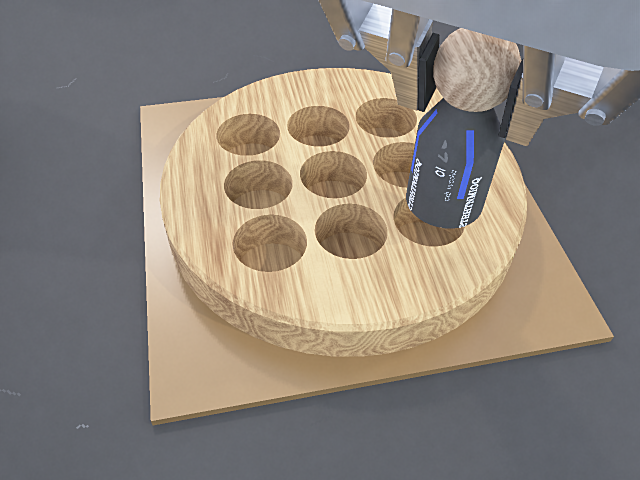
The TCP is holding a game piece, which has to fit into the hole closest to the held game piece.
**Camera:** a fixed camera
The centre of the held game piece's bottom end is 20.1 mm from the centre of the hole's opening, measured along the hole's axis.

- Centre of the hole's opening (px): [429, 218]
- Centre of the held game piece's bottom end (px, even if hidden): [444, 200]
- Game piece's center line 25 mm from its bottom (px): [457, 146]
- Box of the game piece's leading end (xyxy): [407, 174, 481, 228]
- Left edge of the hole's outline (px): [394, 211]
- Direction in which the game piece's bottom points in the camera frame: [-0.02, 0.64, 0.77]
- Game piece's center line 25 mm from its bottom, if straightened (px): [457, 146]
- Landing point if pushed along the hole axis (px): [435, 237]

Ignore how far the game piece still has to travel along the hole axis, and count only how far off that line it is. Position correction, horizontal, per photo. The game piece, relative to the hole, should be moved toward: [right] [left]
Left

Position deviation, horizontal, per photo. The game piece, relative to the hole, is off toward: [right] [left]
Right

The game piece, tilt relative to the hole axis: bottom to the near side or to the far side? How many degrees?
0°

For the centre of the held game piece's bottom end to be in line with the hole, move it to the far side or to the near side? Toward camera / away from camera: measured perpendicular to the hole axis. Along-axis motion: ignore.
Far side

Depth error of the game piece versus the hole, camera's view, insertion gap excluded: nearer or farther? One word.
nearer
